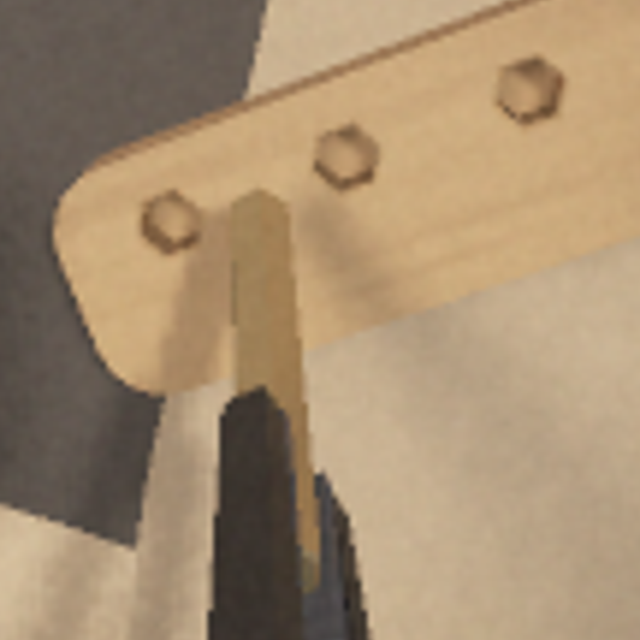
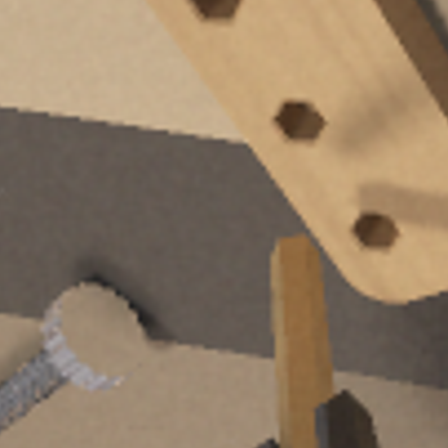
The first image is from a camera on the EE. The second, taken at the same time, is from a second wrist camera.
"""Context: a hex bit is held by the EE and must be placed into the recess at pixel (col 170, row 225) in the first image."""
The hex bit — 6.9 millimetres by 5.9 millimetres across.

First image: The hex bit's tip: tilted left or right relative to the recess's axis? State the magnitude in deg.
Left, 6 degrees
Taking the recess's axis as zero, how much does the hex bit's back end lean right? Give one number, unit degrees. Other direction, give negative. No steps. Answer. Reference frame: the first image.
+6
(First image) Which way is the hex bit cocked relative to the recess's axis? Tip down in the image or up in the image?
Up
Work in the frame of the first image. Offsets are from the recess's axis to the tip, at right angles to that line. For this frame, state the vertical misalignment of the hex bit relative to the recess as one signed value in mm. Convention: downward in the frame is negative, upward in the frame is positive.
+6 mm
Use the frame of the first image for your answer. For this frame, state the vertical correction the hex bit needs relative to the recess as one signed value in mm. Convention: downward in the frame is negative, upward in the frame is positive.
-6 mm
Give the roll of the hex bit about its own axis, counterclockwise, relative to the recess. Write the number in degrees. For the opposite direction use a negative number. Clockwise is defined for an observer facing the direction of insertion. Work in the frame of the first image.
+6
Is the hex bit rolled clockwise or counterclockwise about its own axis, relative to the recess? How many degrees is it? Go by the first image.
Counterclockwise, 6 degrees
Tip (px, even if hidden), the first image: [258, 214]
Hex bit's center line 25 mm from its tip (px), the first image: [267, 352]
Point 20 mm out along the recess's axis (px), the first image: [147, 267]
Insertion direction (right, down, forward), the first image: [0.11, -0.33, 0.94]
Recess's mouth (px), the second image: [375, 233]
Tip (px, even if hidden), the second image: [294, 253]
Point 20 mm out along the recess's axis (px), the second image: [347, 321]
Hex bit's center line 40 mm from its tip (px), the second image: [309, 435]
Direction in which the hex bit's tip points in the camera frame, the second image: [0.00, -0.60, 0.80]
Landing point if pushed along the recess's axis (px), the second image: [325, 172]
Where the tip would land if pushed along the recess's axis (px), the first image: [270, 178]
